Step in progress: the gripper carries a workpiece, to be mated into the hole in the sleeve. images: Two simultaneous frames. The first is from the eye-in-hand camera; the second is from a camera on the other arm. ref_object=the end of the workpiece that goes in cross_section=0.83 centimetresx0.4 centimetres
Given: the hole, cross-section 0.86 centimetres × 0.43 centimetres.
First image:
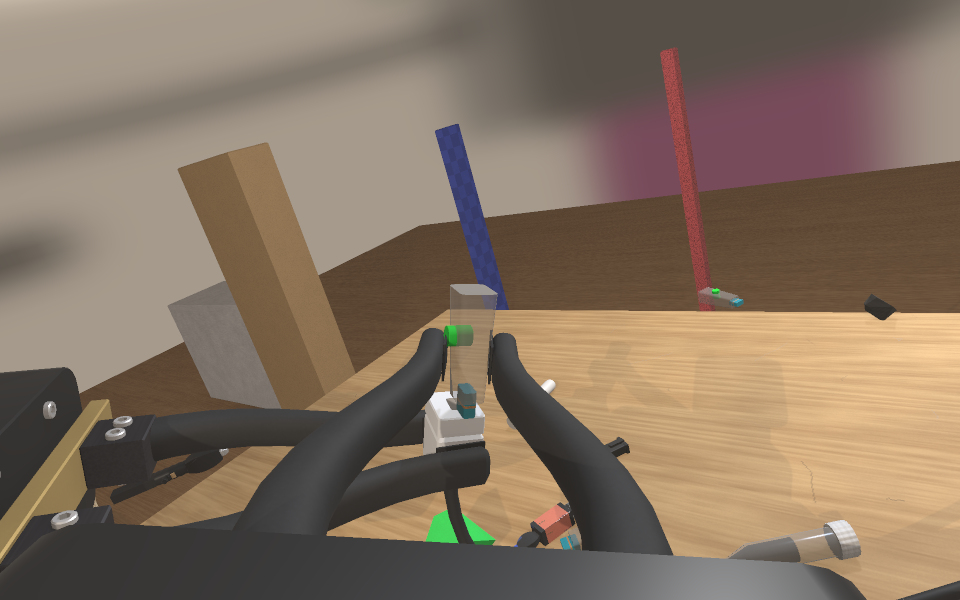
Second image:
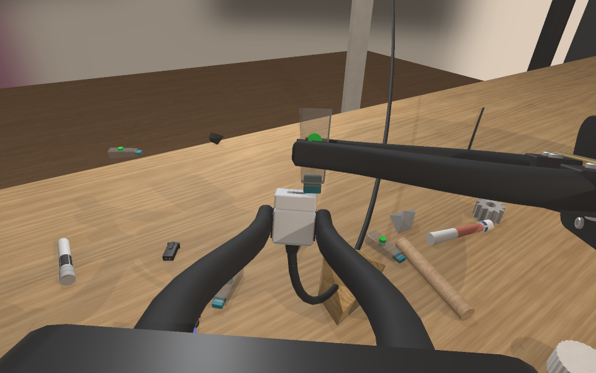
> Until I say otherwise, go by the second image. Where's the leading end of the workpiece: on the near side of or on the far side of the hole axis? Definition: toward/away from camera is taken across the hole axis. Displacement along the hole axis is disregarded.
far side

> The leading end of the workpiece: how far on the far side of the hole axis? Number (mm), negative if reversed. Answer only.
2

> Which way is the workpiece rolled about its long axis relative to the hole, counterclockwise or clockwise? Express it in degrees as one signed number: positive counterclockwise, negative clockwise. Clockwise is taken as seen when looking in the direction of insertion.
1

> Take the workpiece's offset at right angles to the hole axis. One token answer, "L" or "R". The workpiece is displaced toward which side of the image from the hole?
R

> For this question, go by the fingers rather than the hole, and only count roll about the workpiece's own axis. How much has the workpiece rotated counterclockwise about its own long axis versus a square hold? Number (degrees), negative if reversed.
18

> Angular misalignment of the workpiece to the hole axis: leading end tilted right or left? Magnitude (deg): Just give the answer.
right, 2 deg
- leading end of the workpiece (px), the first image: (465, 413)
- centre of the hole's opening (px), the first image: (454, 403)
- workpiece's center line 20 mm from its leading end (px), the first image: (469, 351)
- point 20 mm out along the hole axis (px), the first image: (458, 345)
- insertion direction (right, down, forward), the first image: [-0.07, 0.96, 0.26]
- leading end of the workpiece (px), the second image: (312, 192)
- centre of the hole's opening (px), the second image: (296, 192)
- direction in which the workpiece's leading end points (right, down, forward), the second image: [-0.04, 0.98, 0.20]
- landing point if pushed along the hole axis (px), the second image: (311, 193)
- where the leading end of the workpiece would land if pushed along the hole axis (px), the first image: (465, 414)

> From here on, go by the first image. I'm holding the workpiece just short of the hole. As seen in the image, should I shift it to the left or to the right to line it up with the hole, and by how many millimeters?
To the left, 4 mm
